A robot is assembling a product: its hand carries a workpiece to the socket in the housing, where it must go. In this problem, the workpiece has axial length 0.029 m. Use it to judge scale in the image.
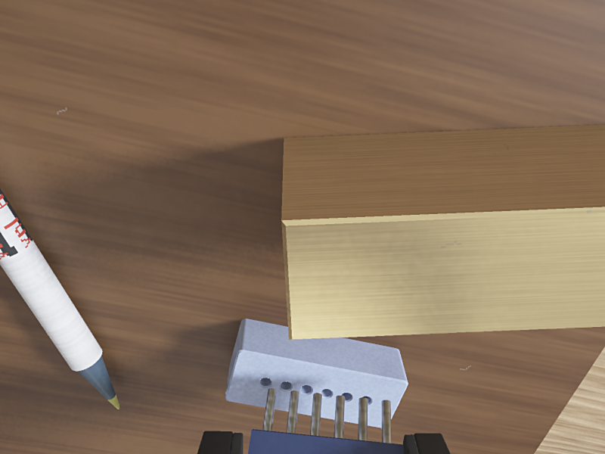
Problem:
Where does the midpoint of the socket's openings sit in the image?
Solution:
[316, 392]
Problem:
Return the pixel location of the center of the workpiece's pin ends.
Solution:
[329, 395]
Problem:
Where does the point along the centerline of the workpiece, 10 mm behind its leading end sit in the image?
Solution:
[326, 441]
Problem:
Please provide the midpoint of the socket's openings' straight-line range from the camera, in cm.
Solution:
13.6 cm
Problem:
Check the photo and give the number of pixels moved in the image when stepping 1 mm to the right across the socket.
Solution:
4.1
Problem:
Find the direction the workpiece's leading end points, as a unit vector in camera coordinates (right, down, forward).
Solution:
[0.09, -0.77, 0.63]
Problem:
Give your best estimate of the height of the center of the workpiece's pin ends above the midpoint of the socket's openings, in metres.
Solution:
0.0087
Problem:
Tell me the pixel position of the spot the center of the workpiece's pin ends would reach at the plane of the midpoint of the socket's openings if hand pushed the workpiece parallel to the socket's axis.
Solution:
[326, 368]
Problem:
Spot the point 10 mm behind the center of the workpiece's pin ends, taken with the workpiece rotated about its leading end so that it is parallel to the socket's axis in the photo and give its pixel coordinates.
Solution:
[332, 432]
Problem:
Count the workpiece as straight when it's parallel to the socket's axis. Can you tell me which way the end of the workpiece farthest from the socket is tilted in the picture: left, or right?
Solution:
Left
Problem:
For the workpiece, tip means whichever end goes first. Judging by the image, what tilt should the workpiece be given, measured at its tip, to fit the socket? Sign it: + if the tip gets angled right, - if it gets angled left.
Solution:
-8°
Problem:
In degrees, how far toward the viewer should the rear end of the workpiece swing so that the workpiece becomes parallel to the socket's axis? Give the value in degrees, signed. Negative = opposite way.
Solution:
22
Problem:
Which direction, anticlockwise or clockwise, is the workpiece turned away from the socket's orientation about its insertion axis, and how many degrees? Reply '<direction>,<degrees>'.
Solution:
anticlockwise,13
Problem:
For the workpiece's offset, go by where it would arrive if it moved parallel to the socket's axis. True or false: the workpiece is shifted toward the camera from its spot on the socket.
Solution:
True
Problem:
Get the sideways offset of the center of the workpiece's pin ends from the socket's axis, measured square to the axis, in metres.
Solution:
0.0081
